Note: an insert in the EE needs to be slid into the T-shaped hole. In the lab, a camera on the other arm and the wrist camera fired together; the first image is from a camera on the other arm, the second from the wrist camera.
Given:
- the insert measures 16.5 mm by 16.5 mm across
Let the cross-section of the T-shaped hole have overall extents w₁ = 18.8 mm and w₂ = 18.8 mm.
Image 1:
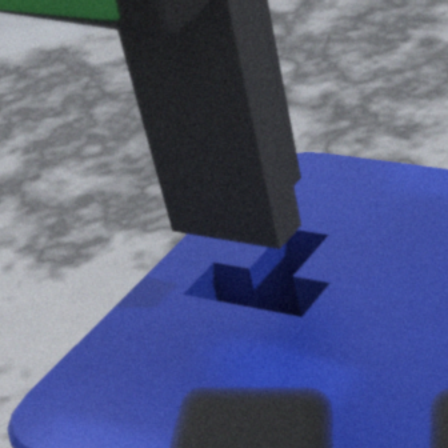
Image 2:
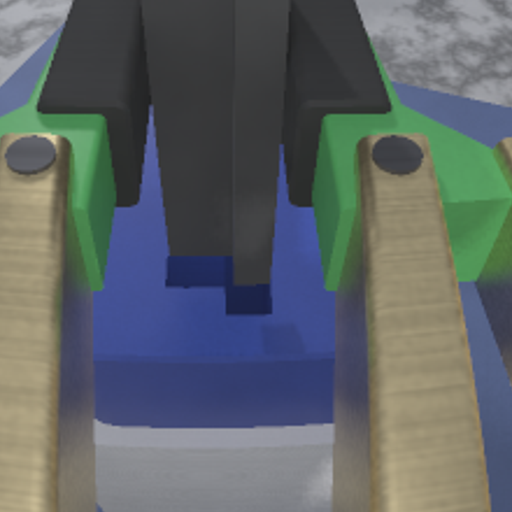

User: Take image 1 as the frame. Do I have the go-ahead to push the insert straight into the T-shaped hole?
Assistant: Yes. It's lined up and straight, so slide it straight in.

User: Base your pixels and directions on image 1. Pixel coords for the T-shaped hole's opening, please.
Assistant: [275, 267]

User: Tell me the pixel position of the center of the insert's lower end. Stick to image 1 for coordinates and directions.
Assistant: [256, 207]

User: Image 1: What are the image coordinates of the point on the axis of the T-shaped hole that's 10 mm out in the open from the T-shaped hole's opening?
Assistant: [261, 203]

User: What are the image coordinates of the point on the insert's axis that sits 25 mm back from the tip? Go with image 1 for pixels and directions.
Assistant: [216, 25]

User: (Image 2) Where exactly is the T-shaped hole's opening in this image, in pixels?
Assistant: [218, 271]

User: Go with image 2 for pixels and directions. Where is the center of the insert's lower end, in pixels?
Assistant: [218, 244]

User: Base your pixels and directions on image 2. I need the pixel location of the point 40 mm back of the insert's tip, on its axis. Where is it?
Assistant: [213, 58]

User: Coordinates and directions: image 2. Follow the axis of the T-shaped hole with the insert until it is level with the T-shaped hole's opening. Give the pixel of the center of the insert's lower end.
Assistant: [219, 274]

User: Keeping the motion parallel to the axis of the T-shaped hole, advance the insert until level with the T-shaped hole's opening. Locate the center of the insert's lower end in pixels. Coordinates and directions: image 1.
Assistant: [269, 267]
